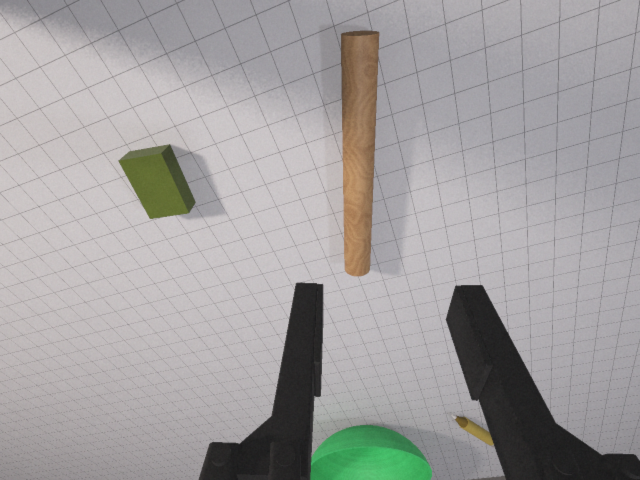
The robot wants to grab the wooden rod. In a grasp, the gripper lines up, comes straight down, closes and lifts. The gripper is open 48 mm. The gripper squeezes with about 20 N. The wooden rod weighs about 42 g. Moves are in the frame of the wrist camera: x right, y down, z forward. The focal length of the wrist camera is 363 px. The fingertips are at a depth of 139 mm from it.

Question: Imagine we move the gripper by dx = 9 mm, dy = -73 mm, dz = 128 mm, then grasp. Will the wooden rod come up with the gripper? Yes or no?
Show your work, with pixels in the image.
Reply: Open fingertips: [334, 172] and [400, 172]
Their height above the table: 7 mm
Way in: clear.
The fingers overlap it by 15 mm from their tips.
Width at the pads: 22 mm
Once gripped, the pads press on it head-on.
Weight: about 42 g
Center of mass: [358, 174], 1 mm horizontally from the middle of where it's gripped
The pads can hold that.
Answer: Yes

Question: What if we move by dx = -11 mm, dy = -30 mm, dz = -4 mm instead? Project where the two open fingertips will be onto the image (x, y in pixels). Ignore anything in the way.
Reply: [295, 221] and [425, 222]

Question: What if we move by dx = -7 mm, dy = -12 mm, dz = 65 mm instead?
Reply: [310, 259] and [396, 260]

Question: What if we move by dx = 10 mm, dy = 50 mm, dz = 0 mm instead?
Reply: [350, 432] and [477, 435]

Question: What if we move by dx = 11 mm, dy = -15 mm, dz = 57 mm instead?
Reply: [343, 256] and [433, 257]
